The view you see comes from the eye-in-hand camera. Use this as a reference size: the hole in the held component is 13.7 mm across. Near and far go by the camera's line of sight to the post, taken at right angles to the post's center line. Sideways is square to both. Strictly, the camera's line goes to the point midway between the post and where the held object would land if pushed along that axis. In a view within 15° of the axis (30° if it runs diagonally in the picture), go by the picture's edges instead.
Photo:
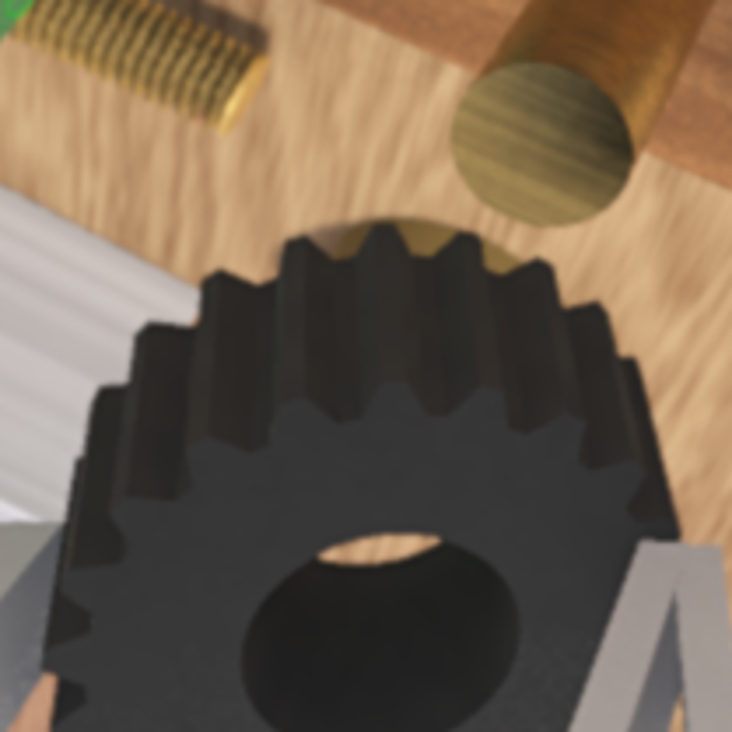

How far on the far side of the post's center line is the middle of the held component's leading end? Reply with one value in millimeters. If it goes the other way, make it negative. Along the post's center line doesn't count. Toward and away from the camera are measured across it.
6
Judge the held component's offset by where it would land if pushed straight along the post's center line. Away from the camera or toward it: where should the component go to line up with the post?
Toward it
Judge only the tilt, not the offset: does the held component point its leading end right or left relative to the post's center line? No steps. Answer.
Left
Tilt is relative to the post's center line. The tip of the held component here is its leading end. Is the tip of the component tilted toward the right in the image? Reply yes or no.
no
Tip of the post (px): (542, 146)
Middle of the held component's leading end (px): (375, 464)
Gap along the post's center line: 30 mm
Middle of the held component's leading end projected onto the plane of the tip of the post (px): (516, 216)
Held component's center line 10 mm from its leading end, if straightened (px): (313, 573)
